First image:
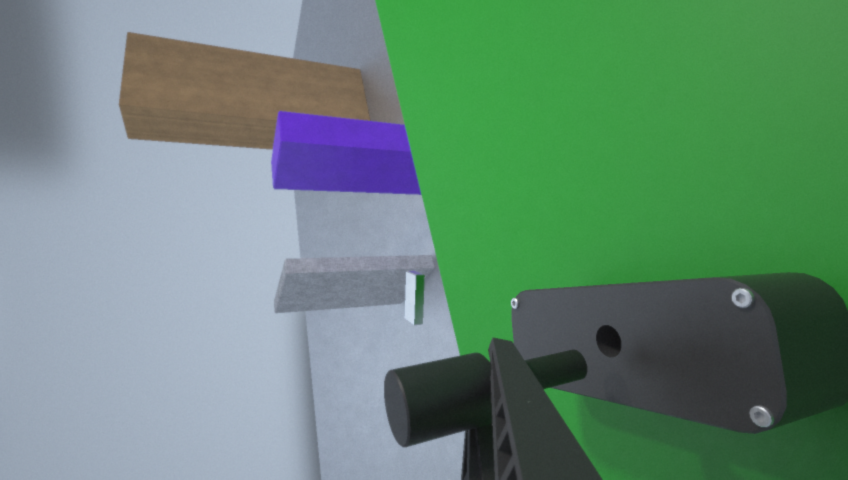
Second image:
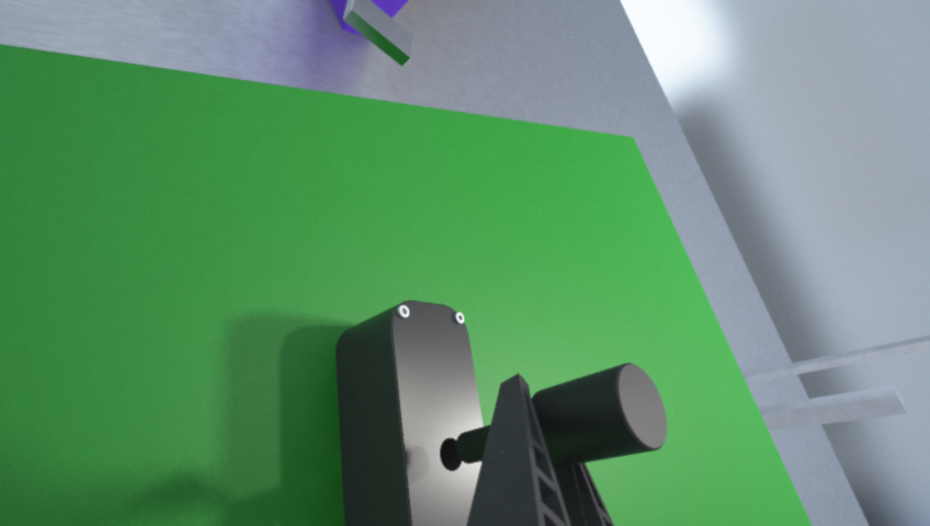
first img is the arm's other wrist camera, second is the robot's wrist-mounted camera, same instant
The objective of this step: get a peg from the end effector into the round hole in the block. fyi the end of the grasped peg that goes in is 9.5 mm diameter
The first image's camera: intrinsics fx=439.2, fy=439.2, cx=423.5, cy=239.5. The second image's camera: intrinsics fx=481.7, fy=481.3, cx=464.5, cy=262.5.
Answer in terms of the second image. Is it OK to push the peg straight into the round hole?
No. Tilt the peg's back end 3 degrees down in the image and 4 degrees away from the camera, pivoting on its leading end. Move the peg 1.2 mm down in the image and 6.0 mm away from the camera. Then push it straight in.
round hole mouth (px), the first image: [608, 341]
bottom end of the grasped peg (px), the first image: [576, 364]
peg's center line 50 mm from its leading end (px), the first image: [435, 398]
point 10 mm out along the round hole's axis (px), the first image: [585, 344]
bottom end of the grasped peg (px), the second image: [467, 447]
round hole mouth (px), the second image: [451, 454]
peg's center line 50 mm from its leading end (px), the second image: [600, 415]
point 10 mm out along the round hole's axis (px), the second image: [472, 450]
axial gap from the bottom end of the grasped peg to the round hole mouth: 13.7 mm
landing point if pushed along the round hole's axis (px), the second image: [437, 452]
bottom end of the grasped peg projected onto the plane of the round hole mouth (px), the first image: [607, 359]
